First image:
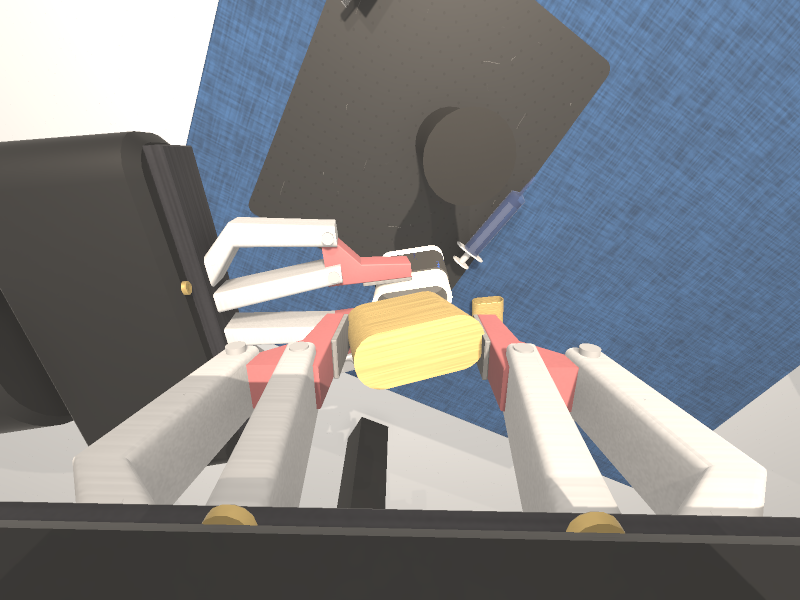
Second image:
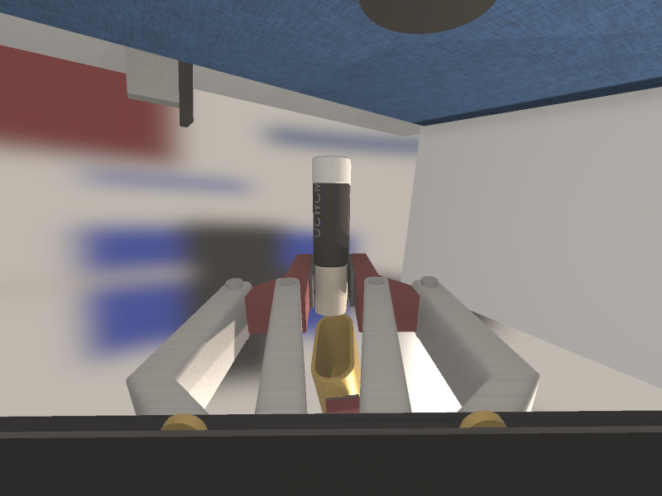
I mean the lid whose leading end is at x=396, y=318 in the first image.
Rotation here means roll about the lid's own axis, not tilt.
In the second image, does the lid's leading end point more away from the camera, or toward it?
Toward
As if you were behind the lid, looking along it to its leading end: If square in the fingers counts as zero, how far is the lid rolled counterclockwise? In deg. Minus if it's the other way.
9.2
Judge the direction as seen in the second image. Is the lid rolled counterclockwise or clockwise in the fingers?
Clockwise
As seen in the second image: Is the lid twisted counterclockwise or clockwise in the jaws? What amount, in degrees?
9.2° clockwise
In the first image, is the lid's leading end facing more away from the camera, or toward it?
Away
